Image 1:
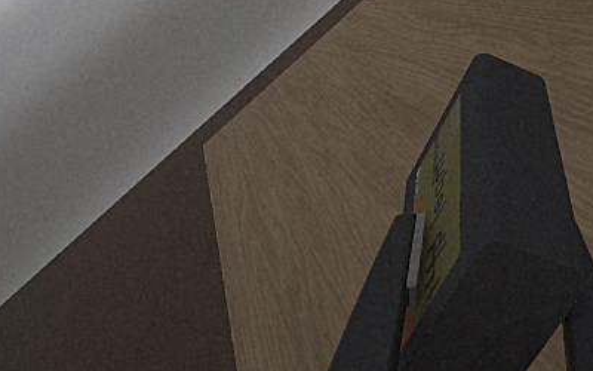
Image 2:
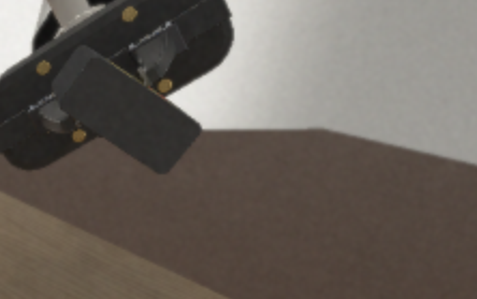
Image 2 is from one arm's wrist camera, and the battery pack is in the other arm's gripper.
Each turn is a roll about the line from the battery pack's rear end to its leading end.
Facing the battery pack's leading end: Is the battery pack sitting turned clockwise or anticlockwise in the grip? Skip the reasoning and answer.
Anticlockwise
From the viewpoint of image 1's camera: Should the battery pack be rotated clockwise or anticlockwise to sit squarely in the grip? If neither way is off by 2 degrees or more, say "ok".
Anticlockwise
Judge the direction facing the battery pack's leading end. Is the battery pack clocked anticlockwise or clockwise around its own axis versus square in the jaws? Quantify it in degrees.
Anticlockwise, 25 degrees
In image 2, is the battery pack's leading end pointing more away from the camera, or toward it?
Toward
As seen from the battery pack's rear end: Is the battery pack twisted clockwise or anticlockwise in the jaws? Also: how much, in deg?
Clockwise, 25 degrees
